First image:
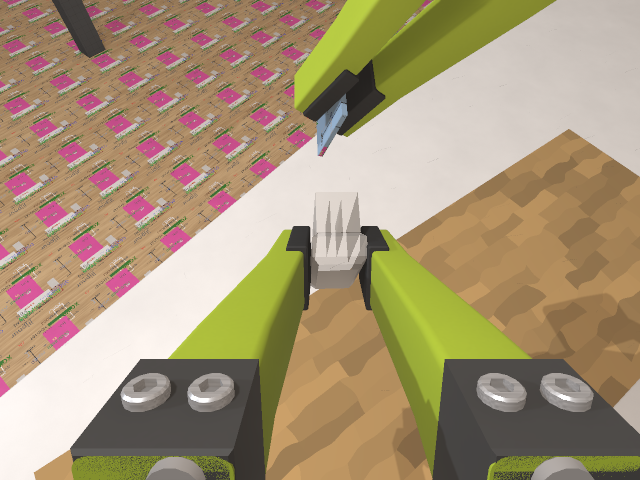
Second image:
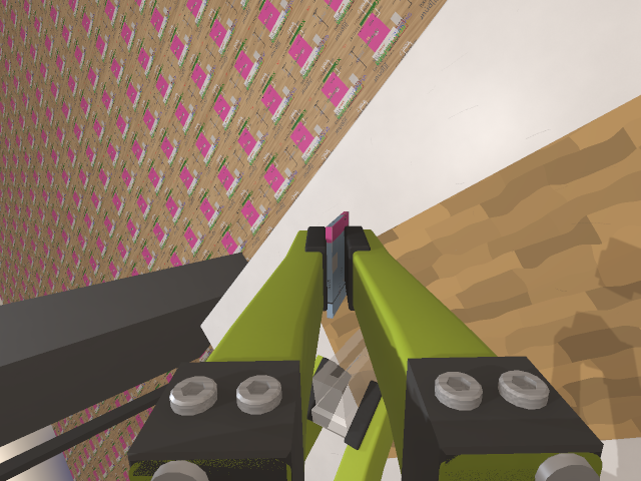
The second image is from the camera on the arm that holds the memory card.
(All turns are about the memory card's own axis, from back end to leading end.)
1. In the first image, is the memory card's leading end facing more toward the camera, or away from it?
toward

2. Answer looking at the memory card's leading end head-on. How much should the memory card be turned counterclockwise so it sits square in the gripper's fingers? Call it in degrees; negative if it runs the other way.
-17
